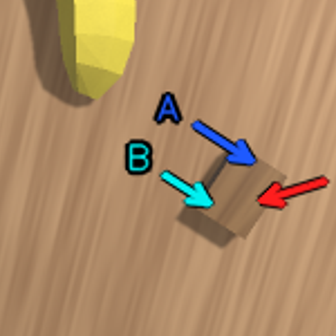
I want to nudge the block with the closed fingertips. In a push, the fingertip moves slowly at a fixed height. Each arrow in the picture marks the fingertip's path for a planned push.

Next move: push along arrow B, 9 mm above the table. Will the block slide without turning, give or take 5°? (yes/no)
no

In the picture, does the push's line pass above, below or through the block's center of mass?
Below it

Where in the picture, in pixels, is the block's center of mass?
(239, 190)

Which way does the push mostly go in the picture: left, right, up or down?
right

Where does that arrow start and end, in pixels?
From (165, 175) to (208, 203)
